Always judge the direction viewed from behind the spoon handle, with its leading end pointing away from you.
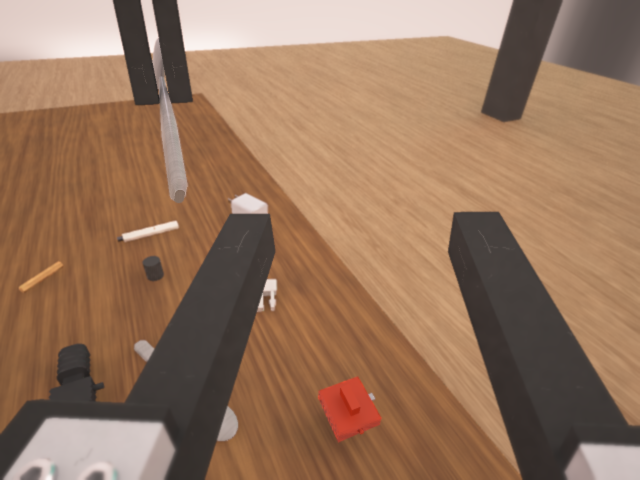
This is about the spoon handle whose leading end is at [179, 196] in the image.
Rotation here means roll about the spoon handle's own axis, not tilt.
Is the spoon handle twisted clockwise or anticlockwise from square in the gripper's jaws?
anticlockwise
